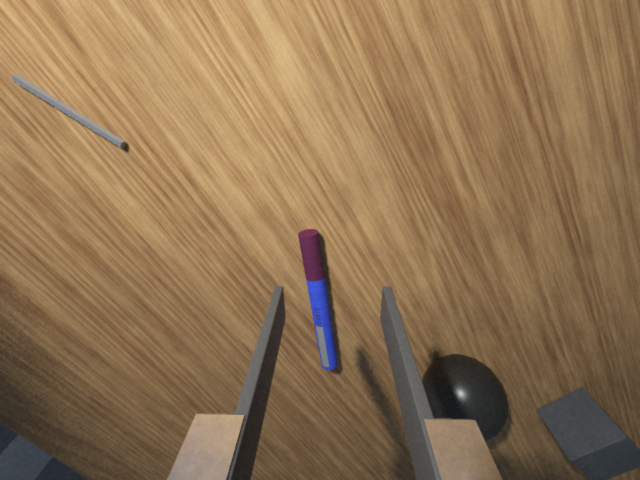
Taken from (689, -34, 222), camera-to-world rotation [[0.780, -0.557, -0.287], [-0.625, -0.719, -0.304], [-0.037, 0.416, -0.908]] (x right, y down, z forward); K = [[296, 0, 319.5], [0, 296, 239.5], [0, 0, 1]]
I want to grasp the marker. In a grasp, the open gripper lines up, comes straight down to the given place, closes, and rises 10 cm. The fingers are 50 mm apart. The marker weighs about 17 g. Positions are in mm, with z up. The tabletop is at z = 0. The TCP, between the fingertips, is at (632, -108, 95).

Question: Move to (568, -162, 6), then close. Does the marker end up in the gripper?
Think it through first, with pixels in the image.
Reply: Open fingertips: (285, 316) and (340, 316)
Their height above the table: 6 mm
Way in: clear.
The fingers overlap it by 10 mm from their tips.
Width at the pads: 16 mm
Once gripped, the pads press on it head-on.
Weight: about 17 g
Center of mass: (319, 305), 15 mm horizontally from the middle of where it's gripped
The pads can hold that.
Answer: Yes
